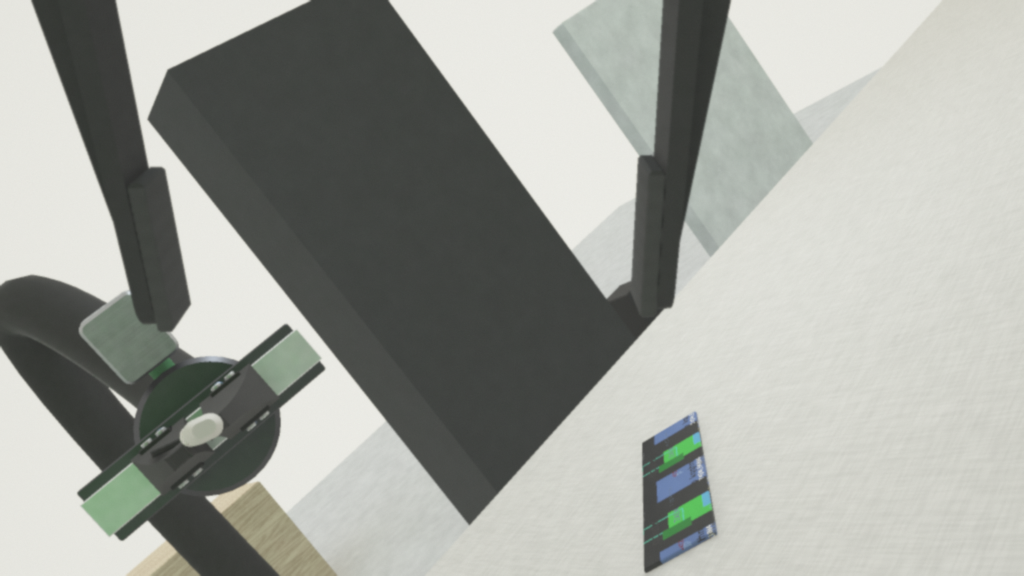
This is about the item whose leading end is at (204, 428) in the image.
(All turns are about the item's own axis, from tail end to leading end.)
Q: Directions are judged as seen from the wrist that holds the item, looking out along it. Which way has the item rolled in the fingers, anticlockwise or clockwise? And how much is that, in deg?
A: anticlockwise, 16°
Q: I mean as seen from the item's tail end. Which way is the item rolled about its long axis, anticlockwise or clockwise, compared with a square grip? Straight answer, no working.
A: anticlockwise
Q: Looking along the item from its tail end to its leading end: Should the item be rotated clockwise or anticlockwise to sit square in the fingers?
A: clockwise
